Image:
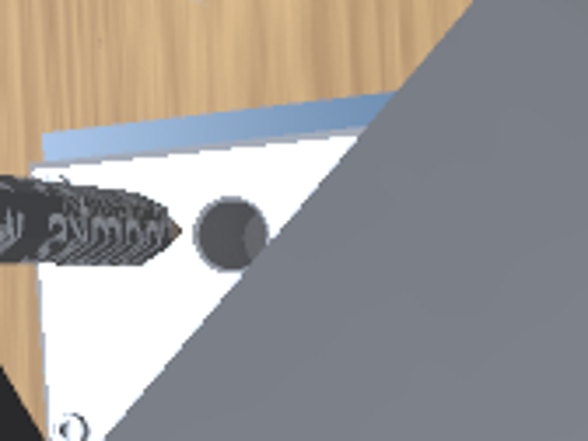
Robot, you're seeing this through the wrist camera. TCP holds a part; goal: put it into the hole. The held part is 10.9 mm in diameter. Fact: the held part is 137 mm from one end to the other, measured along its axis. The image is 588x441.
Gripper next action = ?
It's lined up and straight, so push it straight in.
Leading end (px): (179, 231)
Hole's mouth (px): (230, 235)
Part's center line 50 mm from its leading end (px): (49, 222)
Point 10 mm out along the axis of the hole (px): (211, 233)
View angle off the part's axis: 19°
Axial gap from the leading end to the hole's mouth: 26.0 mm
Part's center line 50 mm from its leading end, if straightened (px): (50, 222)
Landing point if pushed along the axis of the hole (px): (231, 235)
